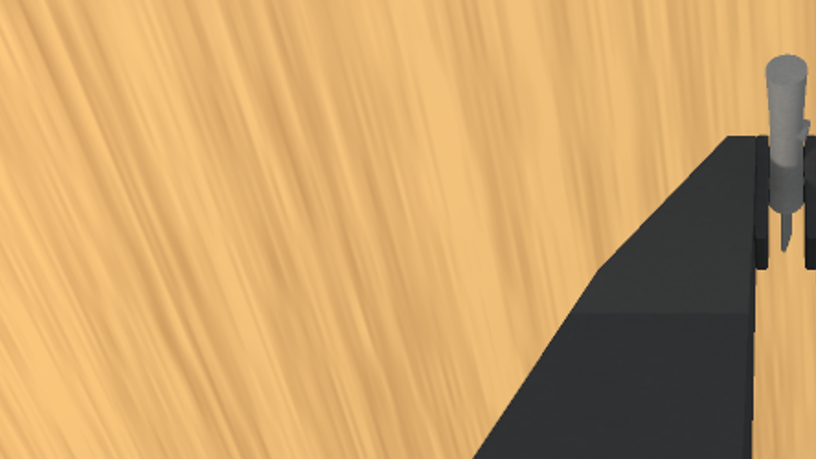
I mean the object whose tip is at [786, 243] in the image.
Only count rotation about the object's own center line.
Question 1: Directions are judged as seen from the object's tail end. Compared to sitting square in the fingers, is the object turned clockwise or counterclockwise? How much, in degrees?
Clockwise, 16°
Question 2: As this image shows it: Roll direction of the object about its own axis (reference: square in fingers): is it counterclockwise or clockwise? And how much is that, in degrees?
Clockwise, 16°
